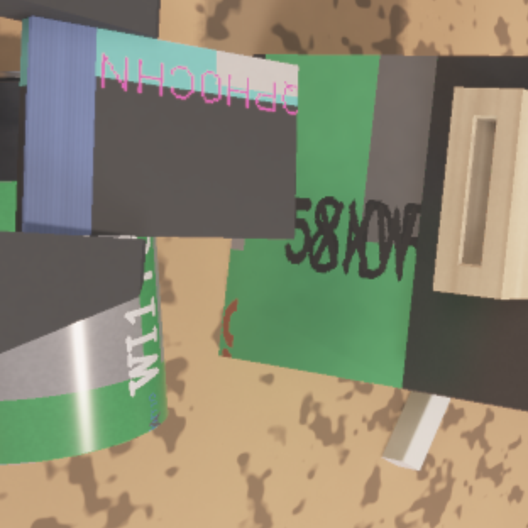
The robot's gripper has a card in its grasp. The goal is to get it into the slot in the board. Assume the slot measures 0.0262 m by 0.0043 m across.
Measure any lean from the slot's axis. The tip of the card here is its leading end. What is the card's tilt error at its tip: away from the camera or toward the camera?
The tip is off by 8° toward the camera.
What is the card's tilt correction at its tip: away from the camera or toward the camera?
The tip needs 8° away from the camera.
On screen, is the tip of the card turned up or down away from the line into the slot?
up
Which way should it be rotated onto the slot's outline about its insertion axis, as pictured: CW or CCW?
CW
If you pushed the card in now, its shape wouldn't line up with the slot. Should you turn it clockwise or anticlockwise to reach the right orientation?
Turn it clockwise.
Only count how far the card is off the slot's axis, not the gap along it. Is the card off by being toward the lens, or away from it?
Toward the lens, 0.9 mm.
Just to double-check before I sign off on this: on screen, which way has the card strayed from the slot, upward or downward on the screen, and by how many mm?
Upward, 1.5 mm
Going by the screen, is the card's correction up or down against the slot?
The correction is down on the screen.
